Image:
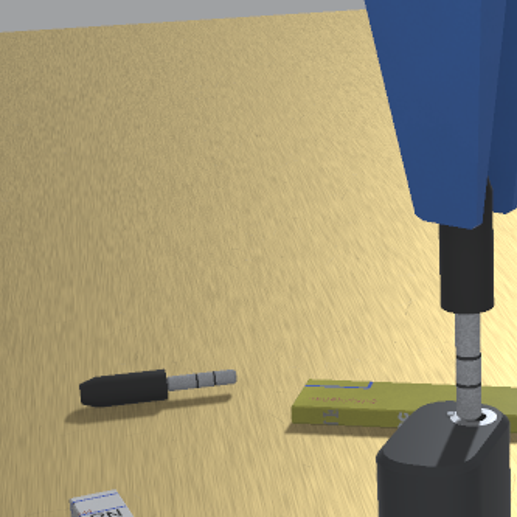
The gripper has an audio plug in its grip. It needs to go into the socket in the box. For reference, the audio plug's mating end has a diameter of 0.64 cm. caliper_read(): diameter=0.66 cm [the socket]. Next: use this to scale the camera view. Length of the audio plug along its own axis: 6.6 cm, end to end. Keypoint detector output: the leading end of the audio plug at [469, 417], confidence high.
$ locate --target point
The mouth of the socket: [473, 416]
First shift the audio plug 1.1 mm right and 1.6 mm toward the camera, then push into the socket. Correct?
Not yet. That move goes the wrong way. Move the audio plug 1.1 mm right and 1.6 mm away from the camera. Then slide it straight in.
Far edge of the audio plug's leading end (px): [469, 414]
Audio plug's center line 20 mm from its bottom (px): [467, 343]
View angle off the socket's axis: 67°
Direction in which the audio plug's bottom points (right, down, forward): [0.03, 0.94, 0.33]
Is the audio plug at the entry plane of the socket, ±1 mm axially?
Yes
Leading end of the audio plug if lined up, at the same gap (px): [473, 414]
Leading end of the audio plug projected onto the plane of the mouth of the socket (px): [469, 419]
